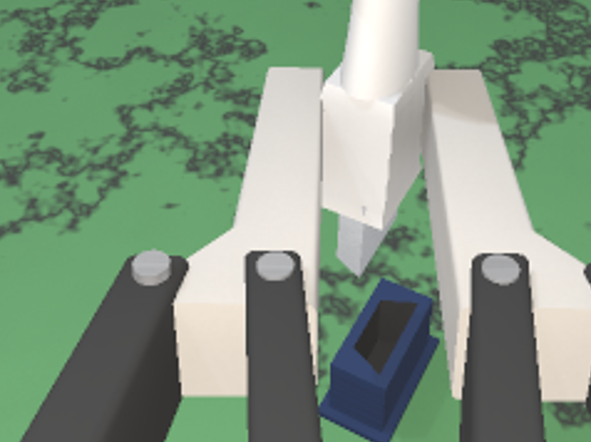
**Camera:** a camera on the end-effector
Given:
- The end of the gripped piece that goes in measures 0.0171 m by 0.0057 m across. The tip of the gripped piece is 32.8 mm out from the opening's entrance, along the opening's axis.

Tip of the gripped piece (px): x=364, y=243
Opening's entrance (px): x=383, y=330
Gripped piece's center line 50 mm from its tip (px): x=384, y=19
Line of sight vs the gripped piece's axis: 44°
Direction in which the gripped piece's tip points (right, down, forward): [-0.04, 0.84, 0.54]
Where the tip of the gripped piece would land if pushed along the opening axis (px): x=358, y=349
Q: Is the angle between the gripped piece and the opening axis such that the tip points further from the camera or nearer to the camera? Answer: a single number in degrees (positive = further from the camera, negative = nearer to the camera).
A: -3
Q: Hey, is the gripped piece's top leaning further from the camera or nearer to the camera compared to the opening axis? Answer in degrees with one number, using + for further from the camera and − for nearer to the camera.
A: 3
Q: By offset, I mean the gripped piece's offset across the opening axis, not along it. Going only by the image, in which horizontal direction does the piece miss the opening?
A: Leftward
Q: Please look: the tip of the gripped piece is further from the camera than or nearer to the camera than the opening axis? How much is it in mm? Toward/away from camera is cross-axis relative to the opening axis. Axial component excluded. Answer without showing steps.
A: Nearer, 5 mm
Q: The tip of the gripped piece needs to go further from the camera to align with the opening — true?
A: Yes
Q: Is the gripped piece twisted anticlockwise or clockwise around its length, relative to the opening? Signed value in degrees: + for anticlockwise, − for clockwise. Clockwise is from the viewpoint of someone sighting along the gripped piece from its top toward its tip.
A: 1
